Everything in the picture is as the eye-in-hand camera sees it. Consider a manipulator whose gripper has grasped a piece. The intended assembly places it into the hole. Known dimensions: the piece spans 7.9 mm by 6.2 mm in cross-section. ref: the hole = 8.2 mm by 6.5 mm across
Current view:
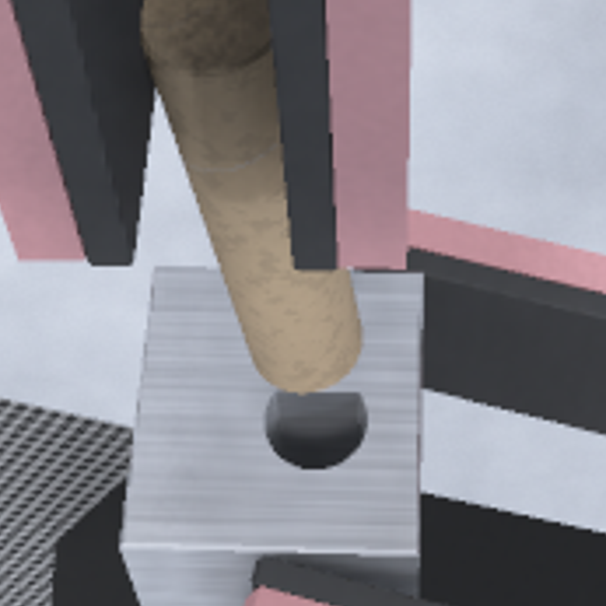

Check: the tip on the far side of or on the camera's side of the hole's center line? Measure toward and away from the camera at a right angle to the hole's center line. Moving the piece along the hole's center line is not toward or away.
Camera's side
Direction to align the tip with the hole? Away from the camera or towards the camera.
Away
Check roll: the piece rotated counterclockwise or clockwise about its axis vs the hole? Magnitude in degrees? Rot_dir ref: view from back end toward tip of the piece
0.0 degrees
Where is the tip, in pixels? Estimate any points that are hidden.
x=306, y=341
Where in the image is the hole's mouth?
x=315, y=420
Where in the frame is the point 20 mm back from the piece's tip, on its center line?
x=264, y=194
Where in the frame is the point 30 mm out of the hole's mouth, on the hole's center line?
x=300, y=229
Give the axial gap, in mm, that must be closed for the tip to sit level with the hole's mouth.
18 mm
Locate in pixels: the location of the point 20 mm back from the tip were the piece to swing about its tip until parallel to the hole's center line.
x=294, y=193
